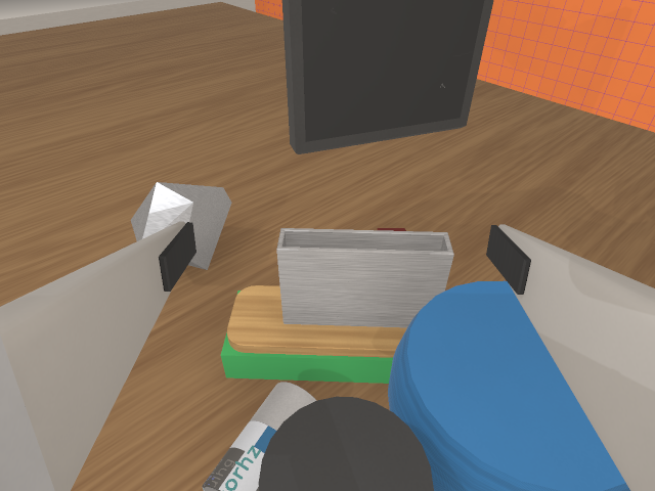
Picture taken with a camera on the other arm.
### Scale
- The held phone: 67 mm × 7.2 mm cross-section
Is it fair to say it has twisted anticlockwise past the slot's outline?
Yes
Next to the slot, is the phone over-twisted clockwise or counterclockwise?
counterclockwise
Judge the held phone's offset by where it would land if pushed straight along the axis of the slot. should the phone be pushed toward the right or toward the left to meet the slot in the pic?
toward the left
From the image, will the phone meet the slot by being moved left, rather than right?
Yes
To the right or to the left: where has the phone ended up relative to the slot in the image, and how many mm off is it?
To the right, 3.2 mm
